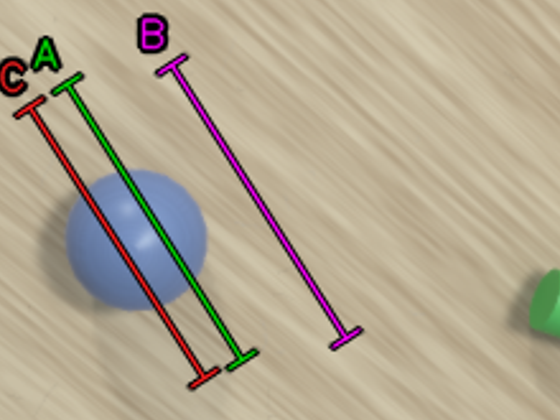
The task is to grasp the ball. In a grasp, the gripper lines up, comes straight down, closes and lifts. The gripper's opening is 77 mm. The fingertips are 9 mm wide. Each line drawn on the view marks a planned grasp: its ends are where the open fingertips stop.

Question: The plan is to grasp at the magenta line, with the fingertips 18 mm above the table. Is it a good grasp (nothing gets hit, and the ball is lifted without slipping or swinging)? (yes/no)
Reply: no
